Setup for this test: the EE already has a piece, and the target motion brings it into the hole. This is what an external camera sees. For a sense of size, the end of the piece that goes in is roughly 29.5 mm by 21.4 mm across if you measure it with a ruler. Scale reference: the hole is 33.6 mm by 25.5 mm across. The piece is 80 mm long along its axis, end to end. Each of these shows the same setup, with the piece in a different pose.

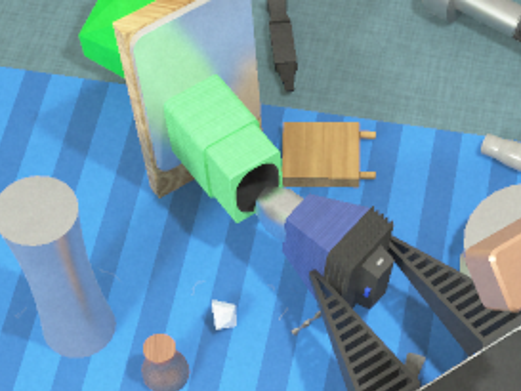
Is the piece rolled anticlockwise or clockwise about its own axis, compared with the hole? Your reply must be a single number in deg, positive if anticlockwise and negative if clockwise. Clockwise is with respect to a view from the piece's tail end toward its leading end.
-3

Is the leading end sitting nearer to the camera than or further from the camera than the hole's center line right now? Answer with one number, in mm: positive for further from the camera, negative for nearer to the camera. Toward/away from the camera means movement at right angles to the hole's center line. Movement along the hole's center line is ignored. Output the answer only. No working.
+5.2

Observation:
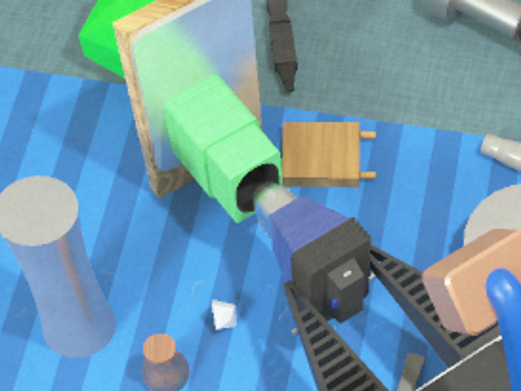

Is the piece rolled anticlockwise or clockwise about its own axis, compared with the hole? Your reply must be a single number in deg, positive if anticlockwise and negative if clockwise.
0

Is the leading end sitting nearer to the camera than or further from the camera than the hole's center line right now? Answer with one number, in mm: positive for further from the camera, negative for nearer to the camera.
0.0
